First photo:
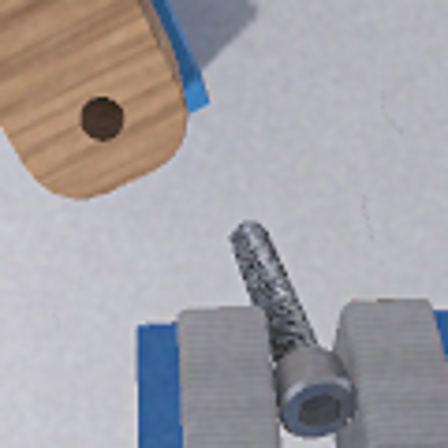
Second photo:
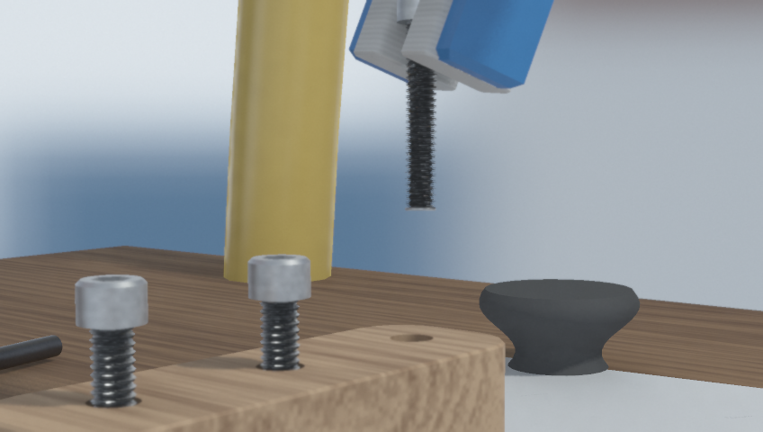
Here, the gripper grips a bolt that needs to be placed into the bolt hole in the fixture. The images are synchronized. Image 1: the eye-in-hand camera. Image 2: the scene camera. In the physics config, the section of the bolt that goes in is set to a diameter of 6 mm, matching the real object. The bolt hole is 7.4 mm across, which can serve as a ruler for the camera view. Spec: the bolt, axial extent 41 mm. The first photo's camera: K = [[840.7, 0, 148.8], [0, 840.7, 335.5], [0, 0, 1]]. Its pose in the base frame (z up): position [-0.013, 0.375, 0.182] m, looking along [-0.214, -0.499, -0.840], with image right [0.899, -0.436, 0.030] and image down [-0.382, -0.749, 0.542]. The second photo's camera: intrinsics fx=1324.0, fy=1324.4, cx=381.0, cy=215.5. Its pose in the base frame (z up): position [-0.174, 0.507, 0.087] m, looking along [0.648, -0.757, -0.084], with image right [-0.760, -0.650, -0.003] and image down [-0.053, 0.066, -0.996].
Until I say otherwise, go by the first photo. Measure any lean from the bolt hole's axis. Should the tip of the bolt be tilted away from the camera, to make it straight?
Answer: Yes

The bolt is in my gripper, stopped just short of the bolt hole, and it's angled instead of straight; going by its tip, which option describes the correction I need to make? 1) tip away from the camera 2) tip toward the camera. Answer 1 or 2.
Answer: 1

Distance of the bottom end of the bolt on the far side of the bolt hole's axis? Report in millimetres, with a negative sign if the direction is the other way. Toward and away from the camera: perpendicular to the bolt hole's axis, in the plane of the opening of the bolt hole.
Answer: 15.2

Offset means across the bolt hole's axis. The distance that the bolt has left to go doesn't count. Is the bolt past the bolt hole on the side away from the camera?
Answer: Yes

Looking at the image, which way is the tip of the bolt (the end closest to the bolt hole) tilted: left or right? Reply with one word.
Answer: left

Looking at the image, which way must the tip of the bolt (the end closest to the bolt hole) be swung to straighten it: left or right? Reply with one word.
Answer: right
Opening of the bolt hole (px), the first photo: (102, 119)
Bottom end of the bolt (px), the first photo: (248, 237)
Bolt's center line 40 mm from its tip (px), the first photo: (318, 407)
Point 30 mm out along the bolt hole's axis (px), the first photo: (98, 193)
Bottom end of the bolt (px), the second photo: (420, 210)
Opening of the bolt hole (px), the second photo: (411, 338)
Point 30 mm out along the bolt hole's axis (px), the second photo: (411, 158)
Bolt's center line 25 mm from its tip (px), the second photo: (421, 75)
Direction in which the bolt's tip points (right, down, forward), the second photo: [-0.01, 1.00, 0.00]
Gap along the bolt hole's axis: 19.3 mm
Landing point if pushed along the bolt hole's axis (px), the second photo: (420, 314)
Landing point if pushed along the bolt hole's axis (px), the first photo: (234, 187)
